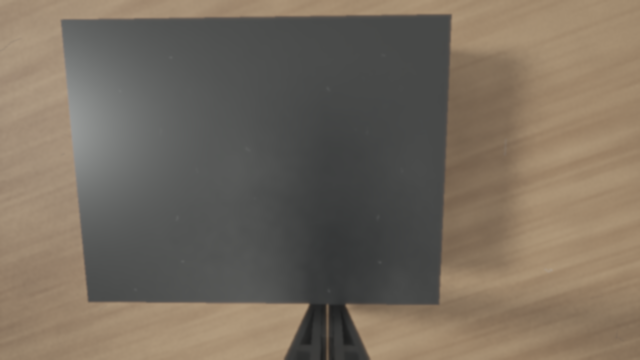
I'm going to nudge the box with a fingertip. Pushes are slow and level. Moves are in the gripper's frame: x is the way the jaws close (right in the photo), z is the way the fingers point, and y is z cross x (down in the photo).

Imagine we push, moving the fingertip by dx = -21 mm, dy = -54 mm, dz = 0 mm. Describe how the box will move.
It slides along with almost no turn.

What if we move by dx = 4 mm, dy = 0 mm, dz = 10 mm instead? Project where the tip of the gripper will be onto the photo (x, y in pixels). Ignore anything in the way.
(337, 296)
